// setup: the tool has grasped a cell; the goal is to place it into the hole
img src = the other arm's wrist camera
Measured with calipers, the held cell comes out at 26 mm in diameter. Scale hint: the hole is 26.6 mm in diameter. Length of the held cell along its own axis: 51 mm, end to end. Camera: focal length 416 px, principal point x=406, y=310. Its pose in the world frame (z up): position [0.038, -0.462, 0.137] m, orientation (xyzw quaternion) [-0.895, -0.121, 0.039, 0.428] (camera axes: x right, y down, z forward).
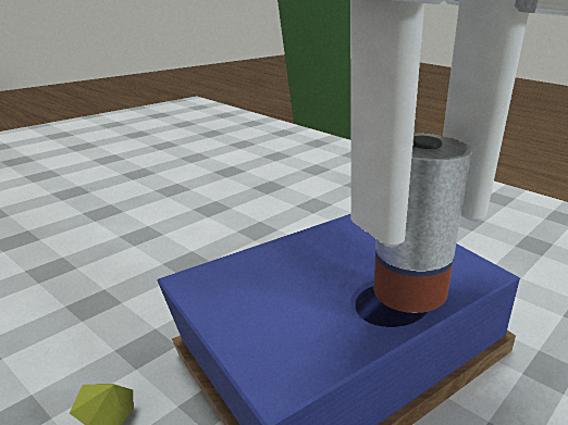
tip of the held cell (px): x=410, y=291
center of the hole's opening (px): x=390, y=300
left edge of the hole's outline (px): x=355, y=299
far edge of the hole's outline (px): x=392, y=280
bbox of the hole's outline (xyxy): [354, 280, 426, 324]
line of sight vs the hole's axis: 52°
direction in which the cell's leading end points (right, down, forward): [-0.08, 0.80, 0.60]
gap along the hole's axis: 7.3 mm
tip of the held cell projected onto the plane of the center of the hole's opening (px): x=410, y=307
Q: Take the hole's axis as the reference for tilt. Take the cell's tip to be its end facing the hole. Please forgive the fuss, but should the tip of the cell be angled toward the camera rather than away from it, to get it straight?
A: No
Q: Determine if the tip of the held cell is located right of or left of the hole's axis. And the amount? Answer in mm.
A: right, 7.1 mm
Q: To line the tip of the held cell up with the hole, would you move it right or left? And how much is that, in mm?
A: left, 7.1 mm
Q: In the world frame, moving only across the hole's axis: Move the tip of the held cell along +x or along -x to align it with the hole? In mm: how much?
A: -x, 7.8 mm
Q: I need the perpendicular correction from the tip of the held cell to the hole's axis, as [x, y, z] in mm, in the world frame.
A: [-7.8, 1.8, 0.0]
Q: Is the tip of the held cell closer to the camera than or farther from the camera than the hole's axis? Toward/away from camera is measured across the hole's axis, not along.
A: closer
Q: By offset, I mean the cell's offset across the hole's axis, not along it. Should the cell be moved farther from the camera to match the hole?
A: Yes
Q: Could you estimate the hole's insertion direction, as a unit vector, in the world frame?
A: [0.00, 0.00, -1.00]
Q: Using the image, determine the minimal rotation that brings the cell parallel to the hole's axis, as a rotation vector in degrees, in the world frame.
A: [3, -2, 0]
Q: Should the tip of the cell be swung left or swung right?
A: It should be swung right.
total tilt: 3°
